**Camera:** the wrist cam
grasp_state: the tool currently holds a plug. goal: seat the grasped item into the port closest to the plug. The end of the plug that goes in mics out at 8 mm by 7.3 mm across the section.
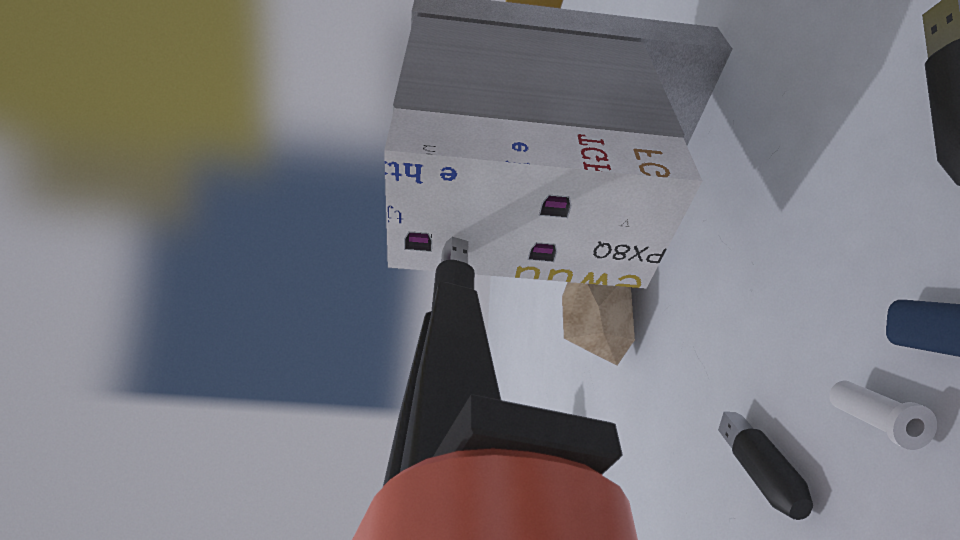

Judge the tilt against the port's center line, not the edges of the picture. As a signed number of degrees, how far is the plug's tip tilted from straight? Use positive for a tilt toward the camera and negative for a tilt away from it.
-3°
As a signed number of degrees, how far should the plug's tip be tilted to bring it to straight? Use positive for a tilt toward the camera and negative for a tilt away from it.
+3°
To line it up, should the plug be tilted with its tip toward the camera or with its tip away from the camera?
Tilt it 3° with its tip toward the camera.
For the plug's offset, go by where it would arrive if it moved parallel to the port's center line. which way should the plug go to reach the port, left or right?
left
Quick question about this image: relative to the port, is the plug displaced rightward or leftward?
It's displaced rightward.
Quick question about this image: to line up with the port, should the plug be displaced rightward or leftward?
It should be displaced leftward.
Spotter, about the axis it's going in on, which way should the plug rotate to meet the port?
Counterclockwise
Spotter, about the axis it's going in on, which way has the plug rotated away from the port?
Clockwise
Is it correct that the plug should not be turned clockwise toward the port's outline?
Yes
